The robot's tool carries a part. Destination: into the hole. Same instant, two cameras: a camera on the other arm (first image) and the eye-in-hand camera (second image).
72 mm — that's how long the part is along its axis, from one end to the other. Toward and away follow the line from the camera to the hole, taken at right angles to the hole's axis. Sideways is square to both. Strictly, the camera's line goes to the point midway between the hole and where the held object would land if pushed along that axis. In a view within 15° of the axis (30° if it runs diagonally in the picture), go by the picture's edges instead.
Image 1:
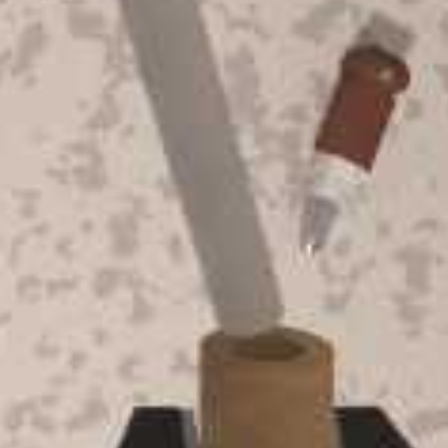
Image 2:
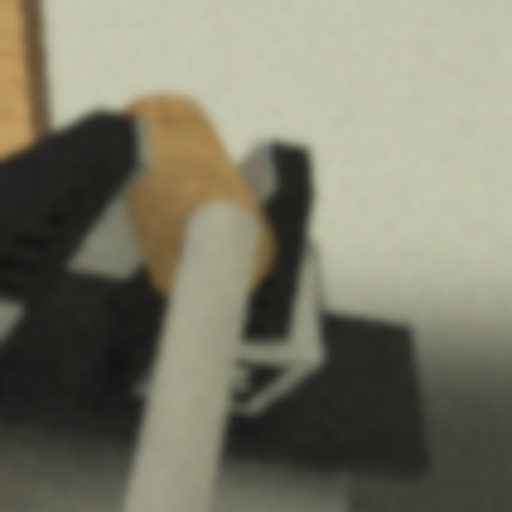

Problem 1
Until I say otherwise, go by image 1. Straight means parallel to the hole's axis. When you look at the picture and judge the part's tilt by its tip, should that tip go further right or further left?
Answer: The tip should go further left.
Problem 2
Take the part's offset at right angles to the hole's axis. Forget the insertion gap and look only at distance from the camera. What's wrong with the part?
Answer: Too far from the camera.
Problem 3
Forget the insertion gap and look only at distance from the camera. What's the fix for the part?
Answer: Move it toward the camera.
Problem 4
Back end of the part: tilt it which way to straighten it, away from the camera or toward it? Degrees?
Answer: Away from the camera, 20°
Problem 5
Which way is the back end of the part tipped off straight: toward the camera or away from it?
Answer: The back end is tipped toward the camera.
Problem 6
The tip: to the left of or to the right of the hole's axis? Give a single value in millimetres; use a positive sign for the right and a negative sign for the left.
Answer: -1.5
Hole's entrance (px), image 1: [266, 348]
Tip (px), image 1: [250, 313]
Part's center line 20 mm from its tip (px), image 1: [198, 136]
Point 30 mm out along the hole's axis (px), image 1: [270, 18]
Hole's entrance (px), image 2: [211, 255]
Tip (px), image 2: [223, 227]
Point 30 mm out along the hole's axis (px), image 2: [302, 452]
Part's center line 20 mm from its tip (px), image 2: [192, 382]
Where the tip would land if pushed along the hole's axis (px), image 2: [219, 218]
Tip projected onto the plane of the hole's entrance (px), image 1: [250, 331]
